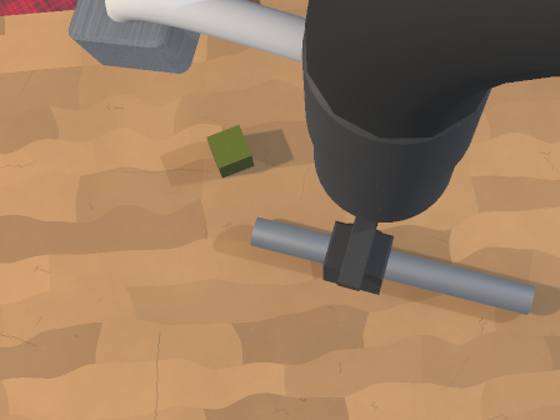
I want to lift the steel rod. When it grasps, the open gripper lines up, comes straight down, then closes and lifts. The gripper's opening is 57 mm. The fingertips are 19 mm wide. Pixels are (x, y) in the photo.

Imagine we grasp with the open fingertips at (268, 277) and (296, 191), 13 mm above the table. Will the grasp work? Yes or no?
No
